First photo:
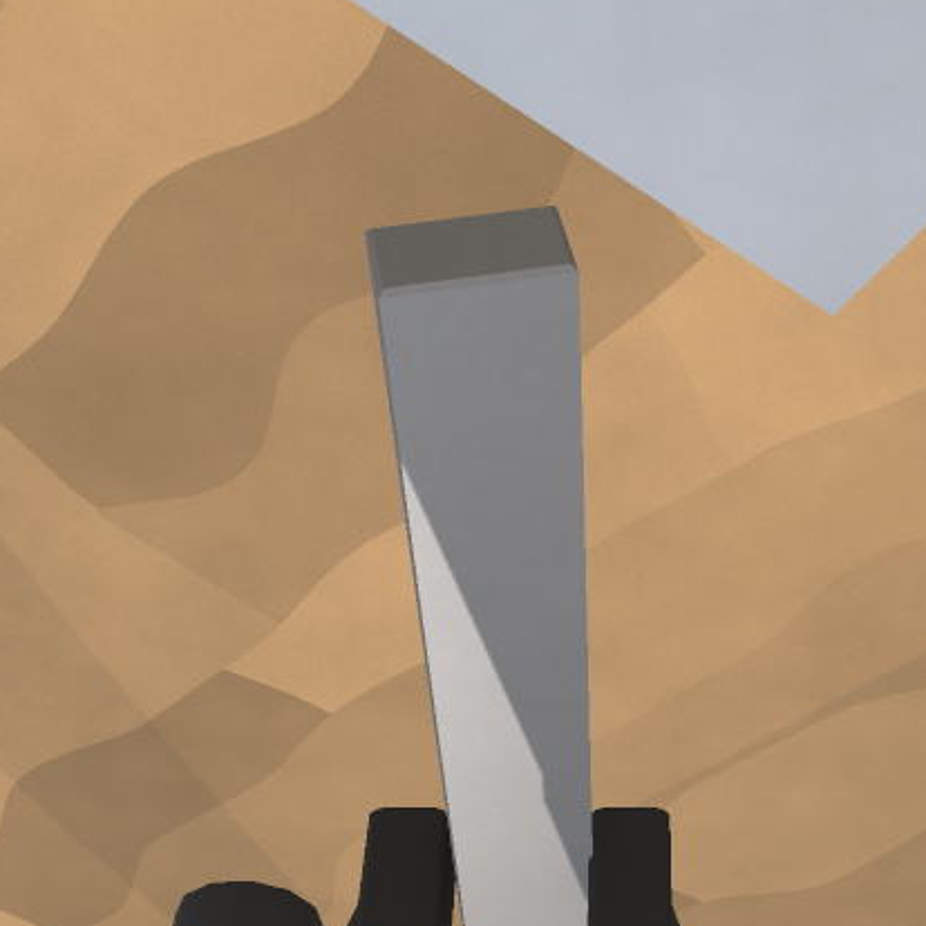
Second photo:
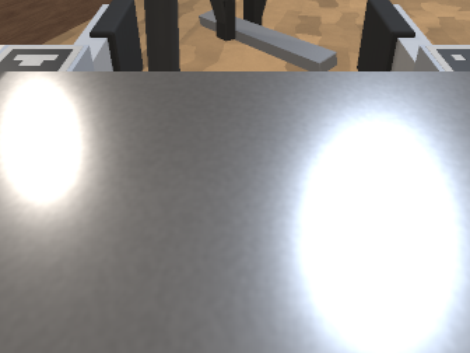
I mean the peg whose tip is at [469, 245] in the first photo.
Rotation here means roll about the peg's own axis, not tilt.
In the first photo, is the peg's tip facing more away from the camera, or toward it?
toward

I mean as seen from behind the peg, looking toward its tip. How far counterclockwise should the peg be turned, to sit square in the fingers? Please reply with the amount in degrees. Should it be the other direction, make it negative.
13
